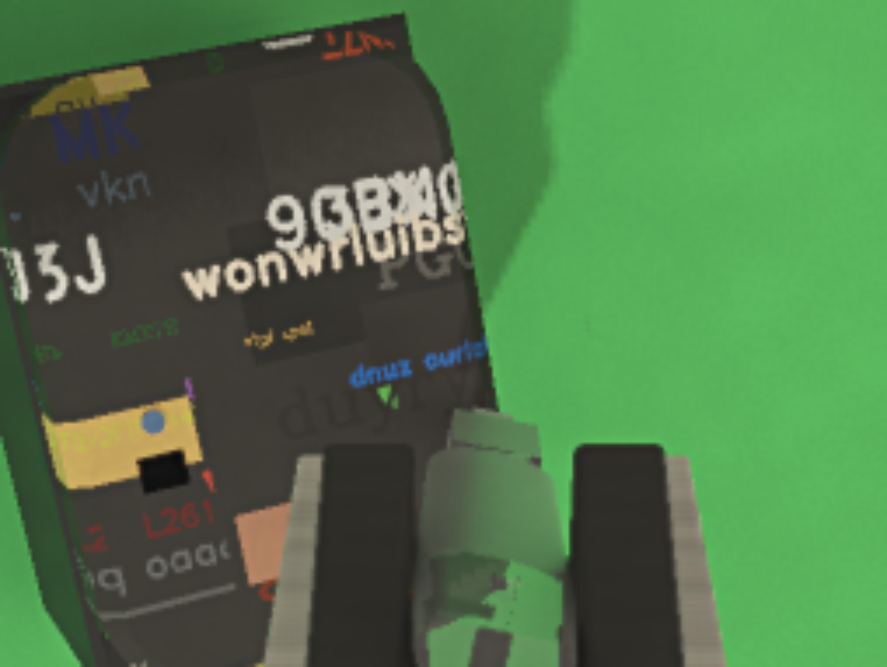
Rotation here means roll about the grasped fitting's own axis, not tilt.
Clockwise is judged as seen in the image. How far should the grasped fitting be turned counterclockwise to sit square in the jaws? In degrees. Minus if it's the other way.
12

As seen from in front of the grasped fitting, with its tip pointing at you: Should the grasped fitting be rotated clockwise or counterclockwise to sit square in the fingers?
clockwise

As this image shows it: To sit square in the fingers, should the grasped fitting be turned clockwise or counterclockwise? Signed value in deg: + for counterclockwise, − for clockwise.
12
